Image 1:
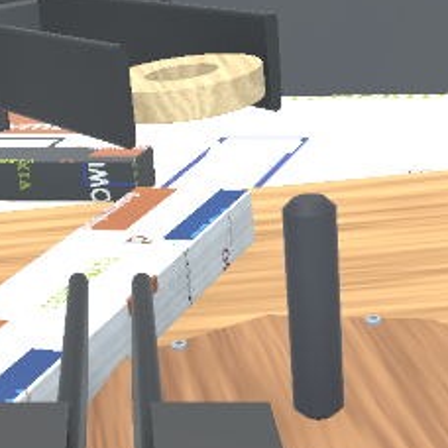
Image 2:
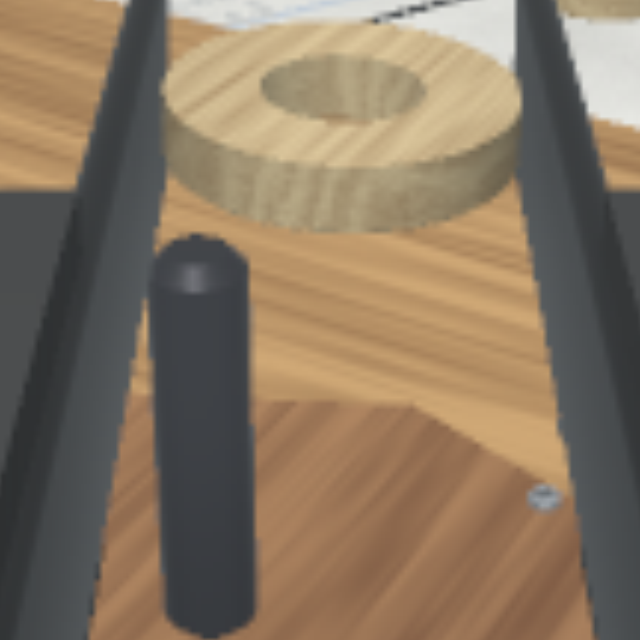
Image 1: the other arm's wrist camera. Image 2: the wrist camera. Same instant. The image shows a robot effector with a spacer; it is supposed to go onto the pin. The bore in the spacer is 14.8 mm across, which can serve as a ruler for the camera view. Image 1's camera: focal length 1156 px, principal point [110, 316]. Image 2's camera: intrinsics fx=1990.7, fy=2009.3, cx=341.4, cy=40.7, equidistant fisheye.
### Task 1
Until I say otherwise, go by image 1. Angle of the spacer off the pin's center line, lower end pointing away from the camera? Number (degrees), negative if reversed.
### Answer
+0.5

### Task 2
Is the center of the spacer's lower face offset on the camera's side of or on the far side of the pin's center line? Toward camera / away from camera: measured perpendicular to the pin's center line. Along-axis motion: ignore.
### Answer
far side

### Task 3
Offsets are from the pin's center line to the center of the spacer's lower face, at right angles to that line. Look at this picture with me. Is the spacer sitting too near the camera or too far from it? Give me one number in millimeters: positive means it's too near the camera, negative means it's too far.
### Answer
-6.8 mm
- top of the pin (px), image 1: [308, 198]
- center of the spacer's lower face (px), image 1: [185, 103]
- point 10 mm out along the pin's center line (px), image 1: [306, 149]
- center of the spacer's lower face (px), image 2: [340, 151]
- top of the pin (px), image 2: [196, 249]
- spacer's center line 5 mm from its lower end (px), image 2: [342, 100]
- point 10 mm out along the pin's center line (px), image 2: [193, 160]
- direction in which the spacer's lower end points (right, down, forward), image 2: [-0.03, 0.92, 0.38]
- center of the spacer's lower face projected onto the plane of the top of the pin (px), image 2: [340, 343]
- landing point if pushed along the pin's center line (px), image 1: [193, 197]

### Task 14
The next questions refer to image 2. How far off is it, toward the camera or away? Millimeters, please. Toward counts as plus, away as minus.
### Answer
+19.6 mm

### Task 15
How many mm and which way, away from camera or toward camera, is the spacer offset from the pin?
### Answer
19.6 mm toward the camera.

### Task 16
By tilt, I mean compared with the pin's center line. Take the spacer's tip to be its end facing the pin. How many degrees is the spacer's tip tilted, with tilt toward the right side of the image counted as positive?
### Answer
-1.8°

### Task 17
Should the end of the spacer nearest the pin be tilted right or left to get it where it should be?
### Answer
right
